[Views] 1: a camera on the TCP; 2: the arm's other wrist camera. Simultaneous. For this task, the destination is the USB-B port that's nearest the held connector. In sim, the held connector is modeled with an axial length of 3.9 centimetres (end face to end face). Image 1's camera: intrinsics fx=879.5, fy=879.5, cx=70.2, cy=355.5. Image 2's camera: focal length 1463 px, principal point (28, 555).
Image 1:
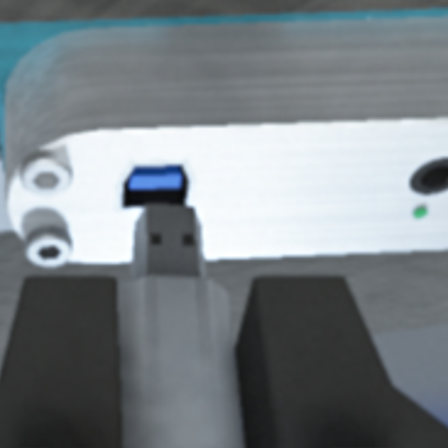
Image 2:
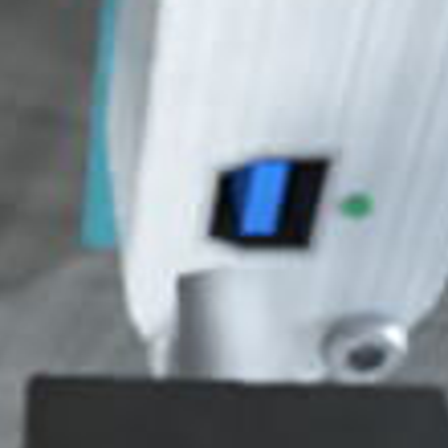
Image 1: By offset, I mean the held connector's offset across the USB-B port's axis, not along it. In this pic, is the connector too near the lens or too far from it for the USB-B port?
Too near

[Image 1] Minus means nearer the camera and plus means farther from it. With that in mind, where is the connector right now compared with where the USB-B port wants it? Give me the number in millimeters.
-4.4 mm

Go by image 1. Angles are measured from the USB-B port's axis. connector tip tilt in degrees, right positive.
3

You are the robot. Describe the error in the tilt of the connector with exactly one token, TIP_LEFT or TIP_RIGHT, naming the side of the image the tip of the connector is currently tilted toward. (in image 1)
TIP_RIGHT

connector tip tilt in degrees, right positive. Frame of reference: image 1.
3

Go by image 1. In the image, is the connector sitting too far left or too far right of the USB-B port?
Right

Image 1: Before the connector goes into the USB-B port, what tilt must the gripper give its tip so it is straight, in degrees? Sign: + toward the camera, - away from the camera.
+6°

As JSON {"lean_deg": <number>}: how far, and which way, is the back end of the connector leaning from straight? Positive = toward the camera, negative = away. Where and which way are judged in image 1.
{"lean_deg": 6}

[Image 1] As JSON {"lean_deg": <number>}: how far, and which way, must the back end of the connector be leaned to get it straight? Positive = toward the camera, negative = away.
{"lean_deg": -6}
